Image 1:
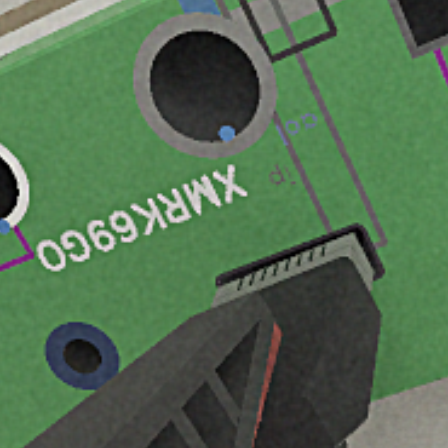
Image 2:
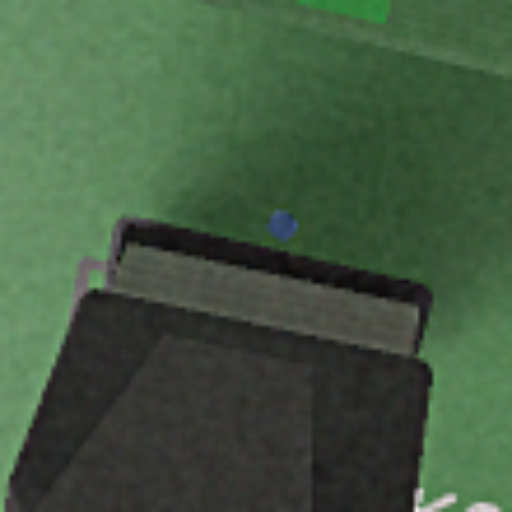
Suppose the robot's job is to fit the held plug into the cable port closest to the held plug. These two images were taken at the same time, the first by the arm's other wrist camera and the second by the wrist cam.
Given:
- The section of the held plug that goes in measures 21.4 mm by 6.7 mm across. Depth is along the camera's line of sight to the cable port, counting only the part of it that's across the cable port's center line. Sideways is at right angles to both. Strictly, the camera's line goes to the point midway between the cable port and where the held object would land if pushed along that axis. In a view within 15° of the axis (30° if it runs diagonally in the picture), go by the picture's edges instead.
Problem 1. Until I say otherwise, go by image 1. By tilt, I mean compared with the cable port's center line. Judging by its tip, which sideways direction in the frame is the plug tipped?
Left
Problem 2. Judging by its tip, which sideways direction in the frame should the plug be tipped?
Right
